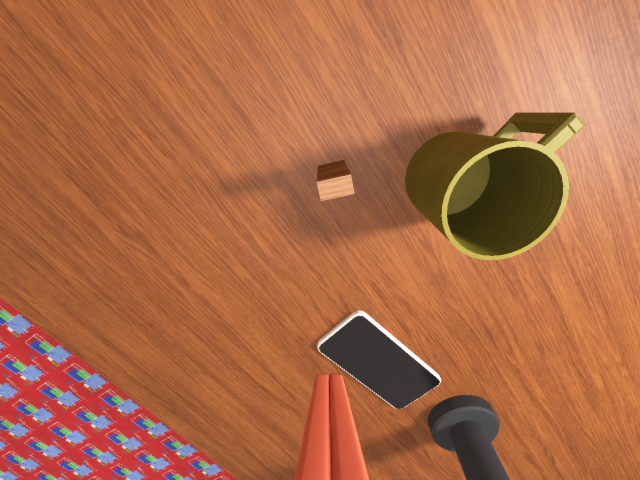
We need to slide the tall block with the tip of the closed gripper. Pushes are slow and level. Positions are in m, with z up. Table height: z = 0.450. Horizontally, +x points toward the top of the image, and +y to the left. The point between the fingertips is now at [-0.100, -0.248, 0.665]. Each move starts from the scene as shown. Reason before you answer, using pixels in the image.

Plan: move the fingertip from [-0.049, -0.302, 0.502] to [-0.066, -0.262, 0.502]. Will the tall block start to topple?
Center of mass: [333, 178]
Path: [395, 157] to [342, 179]
The push is 0.052 m up, and the edge of the base is 0.013 m past the center of mass.
Tipping takes table friction over about 0.2, and most tables have more.
Answer: Yes.

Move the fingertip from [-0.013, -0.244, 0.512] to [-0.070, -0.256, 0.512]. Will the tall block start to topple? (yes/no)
Center of mass: [333, 178]
Path: [319, 105] to [335, 186]
The push is 0.062 m up, and the edge of the base is 0.007 m past the center of mass.
Tipping takes table friction over about 0.1, and most tables have more.
Answer: yes

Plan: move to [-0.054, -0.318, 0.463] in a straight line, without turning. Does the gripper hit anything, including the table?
Path of the gripper's tip: [328, 381] to [402, 156]
Height above the table: 0.215 m to 0.013 m
After 0.195 m, a finger hits the mug at [447, 189].
Answer: Yes
